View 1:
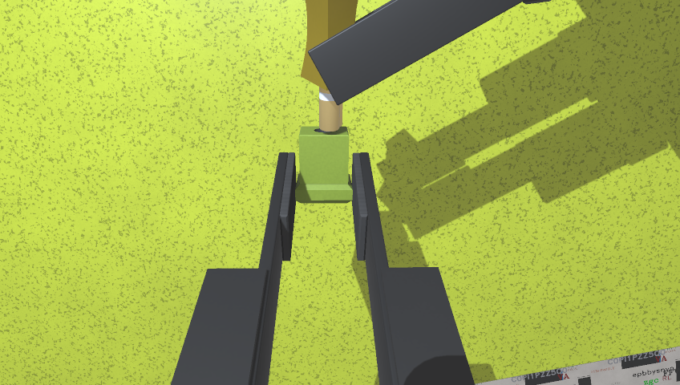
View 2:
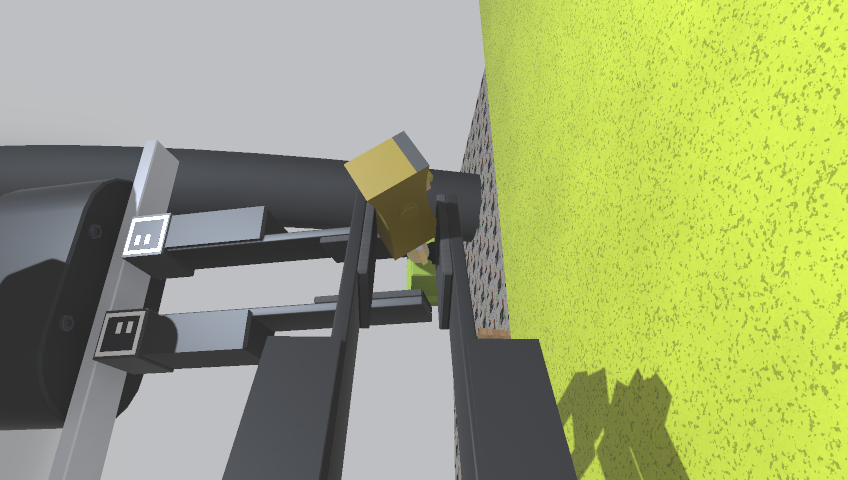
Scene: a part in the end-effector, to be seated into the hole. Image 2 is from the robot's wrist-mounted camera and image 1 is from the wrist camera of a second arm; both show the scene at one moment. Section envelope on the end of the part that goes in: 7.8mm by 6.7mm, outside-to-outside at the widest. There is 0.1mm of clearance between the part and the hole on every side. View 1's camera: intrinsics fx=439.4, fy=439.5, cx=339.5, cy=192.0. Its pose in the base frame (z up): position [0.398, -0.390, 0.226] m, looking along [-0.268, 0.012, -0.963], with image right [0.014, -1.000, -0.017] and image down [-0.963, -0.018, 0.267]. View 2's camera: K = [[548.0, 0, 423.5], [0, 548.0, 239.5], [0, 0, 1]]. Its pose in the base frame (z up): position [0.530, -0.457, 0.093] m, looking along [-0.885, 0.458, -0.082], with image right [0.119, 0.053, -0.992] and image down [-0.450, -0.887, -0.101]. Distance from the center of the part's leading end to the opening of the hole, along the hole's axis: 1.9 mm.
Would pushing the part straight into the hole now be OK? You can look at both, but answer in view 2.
No. Tilt the part's rear end 11° right, pivoting on its tip. Turn it 30° clockwise, as seen from its rear end. Move the part 5 mm right and 2 mm to the far side. Then slide it straight in.
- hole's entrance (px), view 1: (324, 130)
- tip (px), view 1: (329, 127)
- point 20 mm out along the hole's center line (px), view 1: (324, 69)
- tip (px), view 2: (418, 253)
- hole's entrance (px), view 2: (434, 251)
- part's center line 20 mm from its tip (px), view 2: (407, 222)
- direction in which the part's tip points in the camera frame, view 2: [0.15, 0.45, 0.88]
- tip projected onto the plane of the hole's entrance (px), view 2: (418, 256)
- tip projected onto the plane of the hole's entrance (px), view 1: (329, 133)
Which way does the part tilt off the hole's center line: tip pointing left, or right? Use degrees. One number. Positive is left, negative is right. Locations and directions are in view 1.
0
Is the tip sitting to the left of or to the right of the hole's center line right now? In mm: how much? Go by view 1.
2 mm right
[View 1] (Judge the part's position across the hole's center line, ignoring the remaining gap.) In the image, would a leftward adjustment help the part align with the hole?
Yes
